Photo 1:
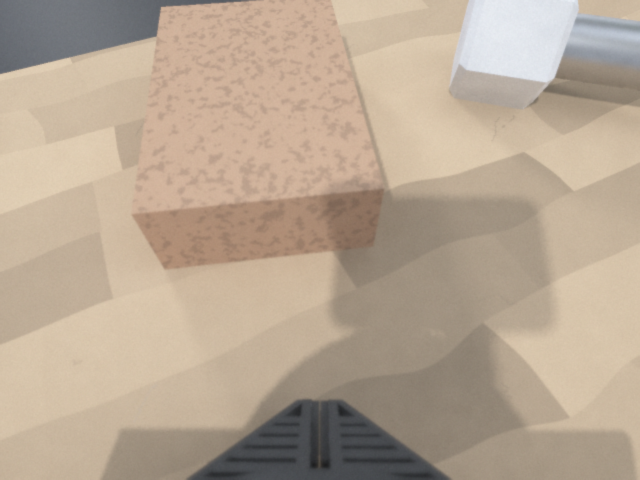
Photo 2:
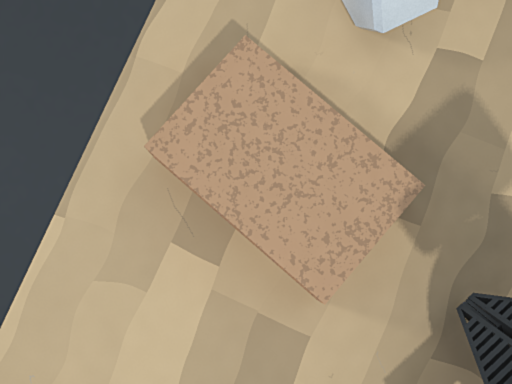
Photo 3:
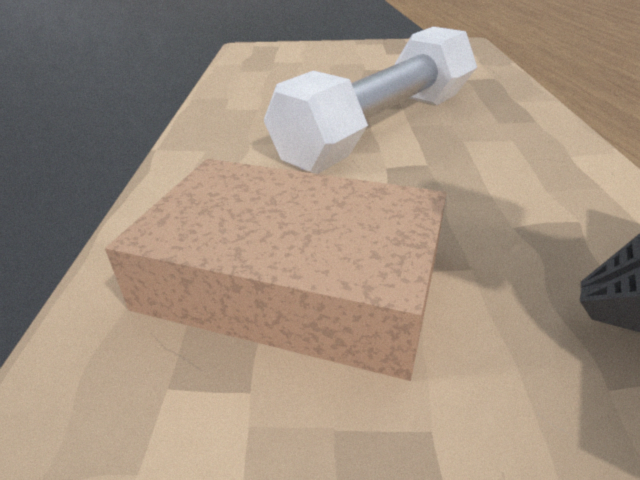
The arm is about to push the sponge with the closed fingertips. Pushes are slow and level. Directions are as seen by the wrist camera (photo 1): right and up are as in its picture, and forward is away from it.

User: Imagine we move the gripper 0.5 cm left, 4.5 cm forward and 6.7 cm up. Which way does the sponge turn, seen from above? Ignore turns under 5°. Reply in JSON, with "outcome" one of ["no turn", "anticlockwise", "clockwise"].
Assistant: {"outcome": "anticlockwise"}

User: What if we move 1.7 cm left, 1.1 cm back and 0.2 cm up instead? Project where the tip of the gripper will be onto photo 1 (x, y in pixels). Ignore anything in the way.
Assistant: (242, 426)
